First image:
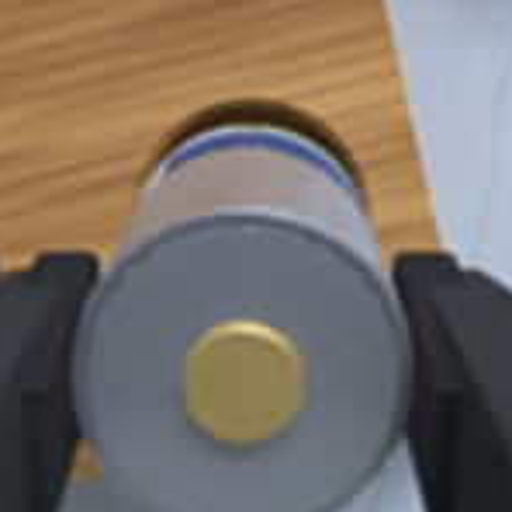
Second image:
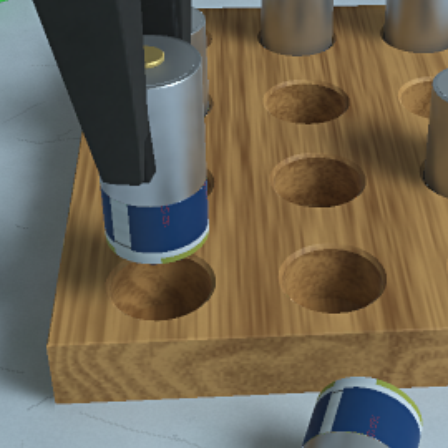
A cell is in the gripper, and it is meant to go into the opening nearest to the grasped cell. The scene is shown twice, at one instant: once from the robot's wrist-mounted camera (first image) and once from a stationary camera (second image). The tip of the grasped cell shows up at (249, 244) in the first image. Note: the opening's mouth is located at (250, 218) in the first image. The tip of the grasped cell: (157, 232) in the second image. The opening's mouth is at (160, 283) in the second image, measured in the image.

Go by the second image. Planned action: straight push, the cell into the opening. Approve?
Yes. It's lined up and straight, so slide it straight in.
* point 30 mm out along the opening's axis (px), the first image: (248, 273)
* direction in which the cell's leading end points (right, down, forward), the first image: [0.00, -0.21, 0.98]
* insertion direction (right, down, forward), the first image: [0.00, -0.20, 0.98]
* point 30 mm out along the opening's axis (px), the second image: (153, 190)
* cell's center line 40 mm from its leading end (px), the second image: (147, 97)
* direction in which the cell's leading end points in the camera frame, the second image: [-0.02, 0.83, 0.56]
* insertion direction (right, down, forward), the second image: [-0.02, 0.83, 0.56]
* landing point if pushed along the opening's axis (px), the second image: (161, 283)
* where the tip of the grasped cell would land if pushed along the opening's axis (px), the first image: (250, 216)

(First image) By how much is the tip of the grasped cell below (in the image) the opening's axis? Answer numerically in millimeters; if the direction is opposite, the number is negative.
-0.2
